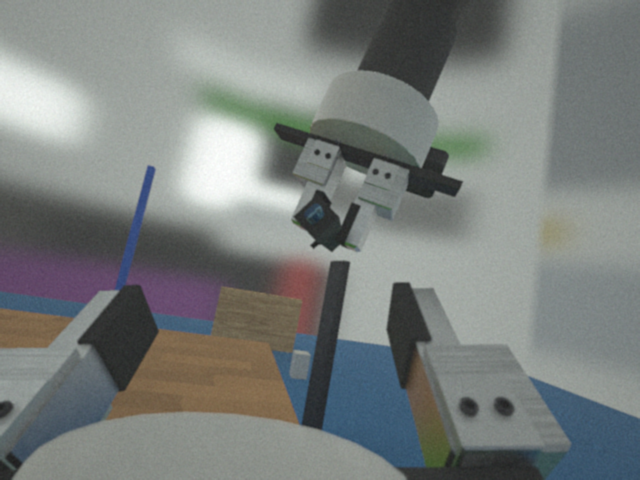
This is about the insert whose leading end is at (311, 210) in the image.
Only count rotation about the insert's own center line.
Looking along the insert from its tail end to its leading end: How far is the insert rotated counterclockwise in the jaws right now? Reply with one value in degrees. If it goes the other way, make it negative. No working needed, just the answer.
23
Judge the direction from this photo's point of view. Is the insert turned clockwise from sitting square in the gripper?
yes
